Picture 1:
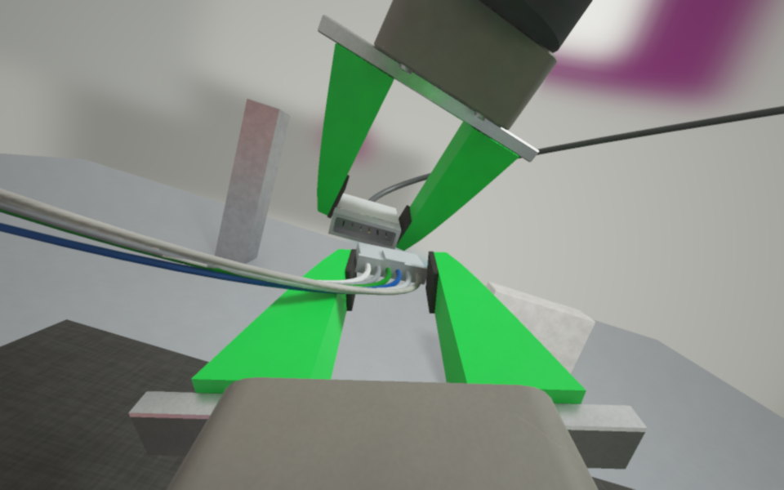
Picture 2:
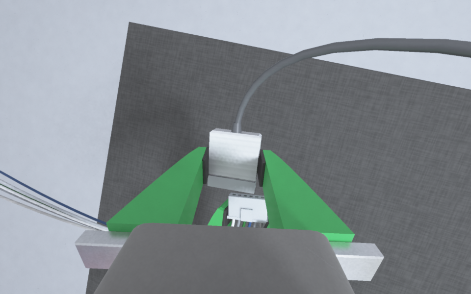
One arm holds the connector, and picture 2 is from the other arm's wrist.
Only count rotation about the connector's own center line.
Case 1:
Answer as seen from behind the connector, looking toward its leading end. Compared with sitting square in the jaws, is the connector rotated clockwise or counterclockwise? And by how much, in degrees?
Clockwise, 14°
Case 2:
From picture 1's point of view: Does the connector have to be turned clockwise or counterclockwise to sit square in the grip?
Counterclockwise
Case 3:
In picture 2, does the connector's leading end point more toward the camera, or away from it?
Toward
